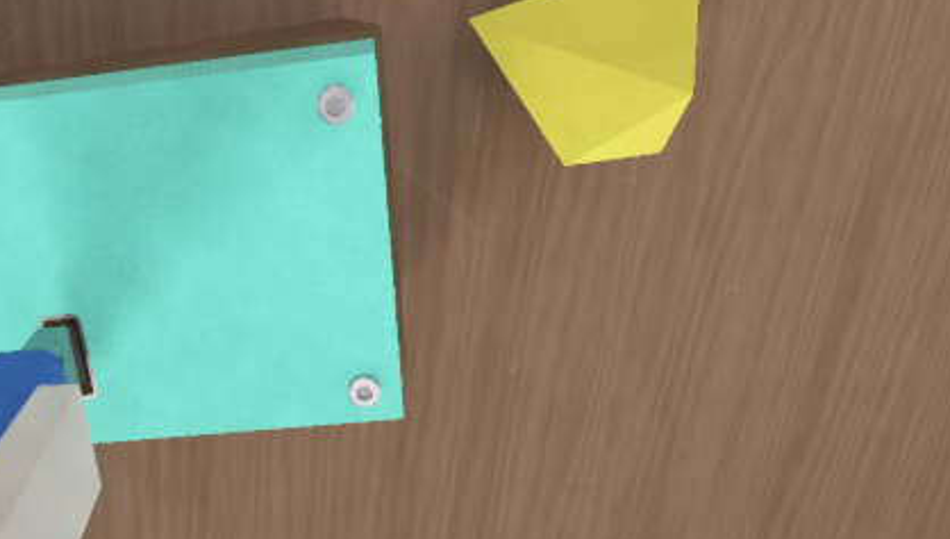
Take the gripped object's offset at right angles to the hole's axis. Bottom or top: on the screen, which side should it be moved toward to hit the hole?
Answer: bottom
